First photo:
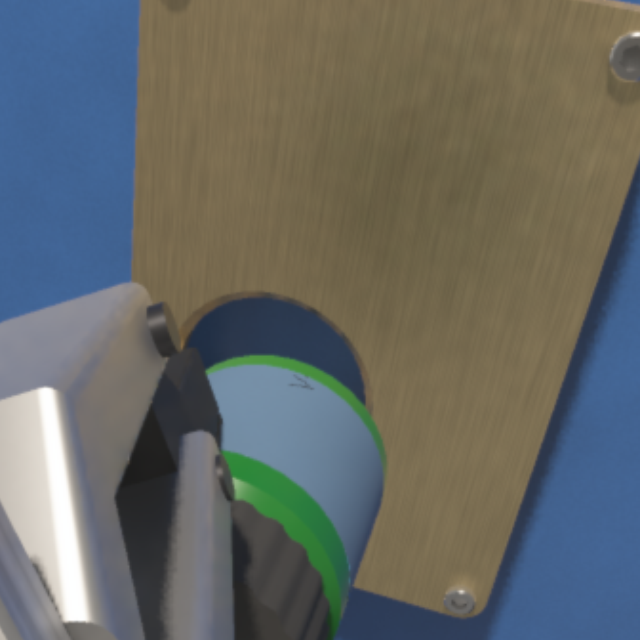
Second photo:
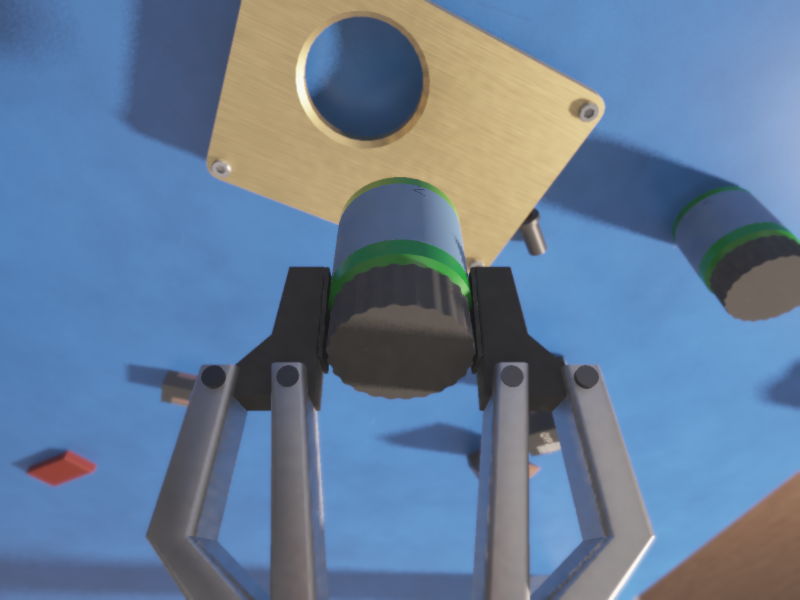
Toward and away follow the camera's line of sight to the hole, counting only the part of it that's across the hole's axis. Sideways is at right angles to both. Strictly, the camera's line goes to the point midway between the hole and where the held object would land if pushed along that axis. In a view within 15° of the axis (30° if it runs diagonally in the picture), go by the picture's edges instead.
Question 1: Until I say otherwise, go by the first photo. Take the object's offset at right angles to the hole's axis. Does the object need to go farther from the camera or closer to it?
Farther from the camera, by 23.3 mm.
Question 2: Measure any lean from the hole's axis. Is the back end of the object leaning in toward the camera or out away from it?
toward
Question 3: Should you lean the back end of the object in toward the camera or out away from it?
away
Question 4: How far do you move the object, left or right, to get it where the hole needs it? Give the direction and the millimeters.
6.9 mm left
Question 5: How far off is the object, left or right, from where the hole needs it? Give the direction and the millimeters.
6.9 mm right
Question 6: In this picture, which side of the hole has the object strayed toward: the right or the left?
It has strayed toward the right.
